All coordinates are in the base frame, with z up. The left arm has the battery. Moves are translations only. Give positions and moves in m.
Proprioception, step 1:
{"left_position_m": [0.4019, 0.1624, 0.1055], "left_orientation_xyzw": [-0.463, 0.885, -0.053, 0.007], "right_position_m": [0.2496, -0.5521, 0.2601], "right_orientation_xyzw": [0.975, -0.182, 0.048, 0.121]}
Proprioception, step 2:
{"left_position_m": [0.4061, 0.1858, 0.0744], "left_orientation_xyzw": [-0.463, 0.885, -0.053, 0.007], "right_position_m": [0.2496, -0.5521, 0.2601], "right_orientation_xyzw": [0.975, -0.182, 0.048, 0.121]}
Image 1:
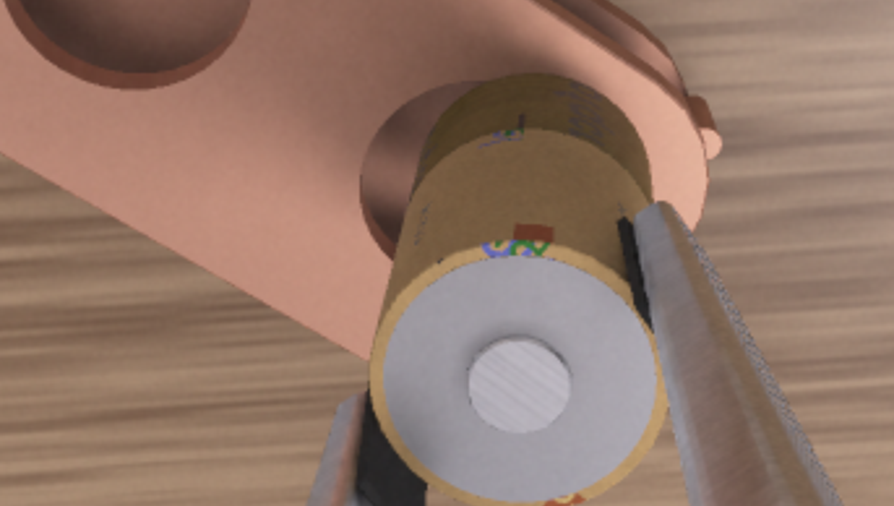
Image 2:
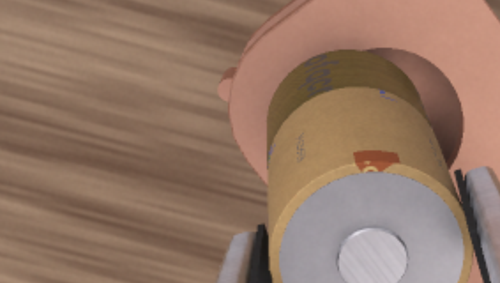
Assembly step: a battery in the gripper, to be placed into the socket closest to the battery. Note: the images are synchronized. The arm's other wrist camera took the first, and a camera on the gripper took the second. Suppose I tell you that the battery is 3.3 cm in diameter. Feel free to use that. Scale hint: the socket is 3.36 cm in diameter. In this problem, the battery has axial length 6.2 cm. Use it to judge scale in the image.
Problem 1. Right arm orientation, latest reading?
[0.975, -0.182, 0.048, 0.121]
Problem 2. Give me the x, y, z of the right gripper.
[0.2496, -0.5521, 0.2601]
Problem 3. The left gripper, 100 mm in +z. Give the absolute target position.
[0.4061, 0.1858, 0.1744]
